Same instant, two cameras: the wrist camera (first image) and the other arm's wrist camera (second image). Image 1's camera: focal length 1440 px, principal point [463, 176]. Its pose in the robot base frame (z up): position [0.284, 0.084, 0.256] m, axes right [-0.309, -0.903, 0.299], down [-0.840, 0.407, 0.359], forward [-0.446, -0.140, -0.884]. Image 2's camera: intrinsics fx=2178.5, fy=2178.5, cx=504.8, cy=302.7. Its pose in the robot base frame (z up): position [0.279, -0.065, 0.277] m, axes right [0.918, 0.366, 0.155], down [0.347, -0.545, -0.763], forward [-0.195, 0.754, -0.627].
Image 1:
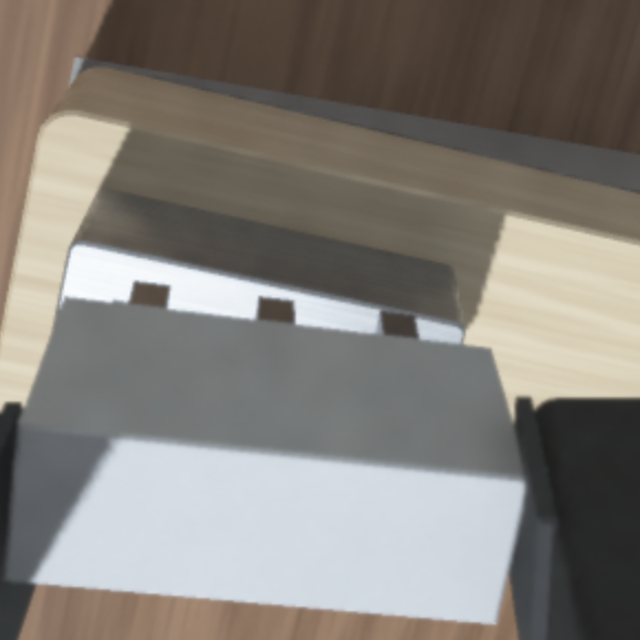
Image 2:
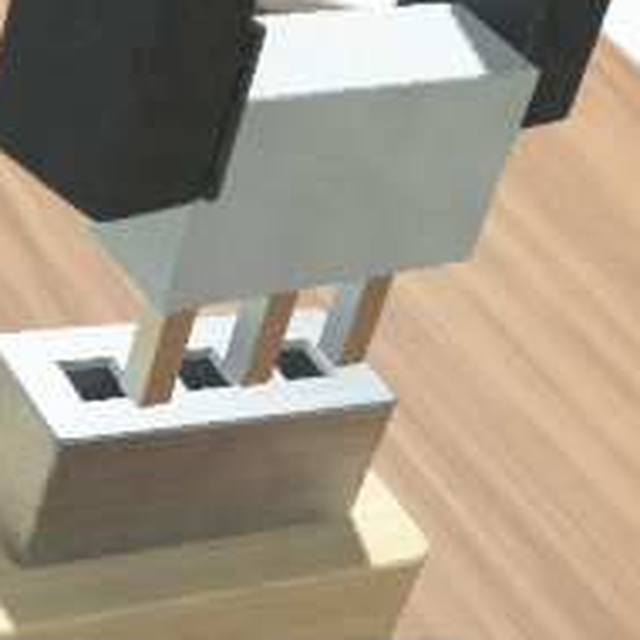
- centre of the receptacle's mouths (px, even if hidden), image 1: [254, 358]
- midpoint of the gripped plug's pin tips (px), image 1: [274, 314]
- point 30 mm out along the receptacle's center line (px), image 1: [233, 515]
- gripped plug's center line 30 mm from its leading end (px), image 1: [270, 473]
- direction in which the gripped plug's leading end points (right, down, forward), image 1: [-0.11, -0.33, 0.94]
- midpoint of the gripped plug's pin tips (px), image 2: [245, 374]
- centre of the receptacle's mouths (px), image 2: [200, 368]
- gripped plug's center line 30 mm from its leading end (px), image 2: [326, 121]
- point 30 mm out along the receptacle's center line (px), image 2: [286, 124]
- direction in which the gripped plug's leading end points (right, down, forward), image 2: [-0.31, 0.80, 0.51]
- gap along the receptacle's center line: 5.3 mm
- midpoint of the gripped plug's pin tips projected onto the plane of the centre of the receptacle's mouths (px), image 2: [231, 415]
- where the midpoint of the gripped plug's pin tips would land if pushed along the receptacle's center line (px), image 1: [276, 293]
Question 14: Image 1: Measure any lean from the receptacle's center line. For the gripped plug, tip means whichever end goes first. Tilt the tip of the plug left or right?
Right
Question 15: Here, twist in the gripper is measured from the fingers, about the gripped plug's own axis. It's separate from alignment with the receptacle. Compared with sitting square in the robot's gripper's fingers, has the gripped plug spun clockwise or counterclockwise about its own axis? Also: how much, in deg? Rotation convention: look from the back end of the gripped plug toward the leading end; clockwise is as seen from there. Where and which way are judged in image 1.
clockwise, 9°
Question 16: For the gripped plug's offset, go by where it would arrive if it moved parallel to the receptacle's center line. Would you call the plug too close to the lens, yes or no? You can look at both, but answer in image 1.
Yes
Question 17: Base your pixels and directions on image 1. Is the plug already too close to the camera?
Yes
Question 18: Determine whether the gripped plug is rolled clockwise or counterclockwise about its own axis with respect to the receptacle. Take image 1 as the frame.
counterclockwise
